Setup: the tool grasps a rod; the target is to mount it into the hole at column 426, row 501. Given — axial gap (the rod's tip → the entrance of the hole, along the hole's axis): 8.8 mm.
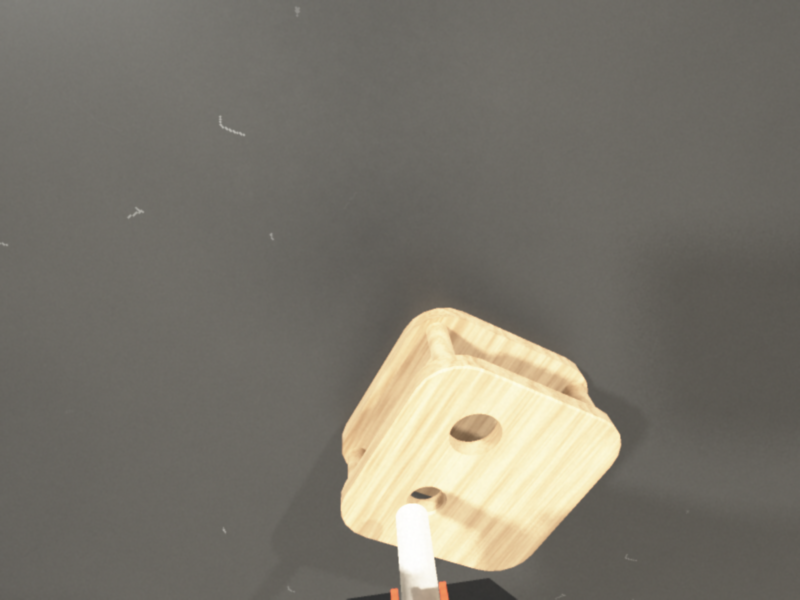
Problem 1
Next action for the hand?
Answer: Tilt the rod's rear end 6.7° farther from the camera, pivoting on its leading end. Shift the rod 3.5 mm right and 6.8 mm farther from the camera. Then push it straight in.
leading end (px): [411, 515]
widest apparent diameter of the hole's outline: 36 px
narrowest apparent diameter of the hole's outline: 26 px
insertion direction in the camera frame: [-0.10, -0.46, 0.89]
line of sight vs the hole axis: 48.8°
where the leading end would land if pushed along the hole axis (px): [407, 481]
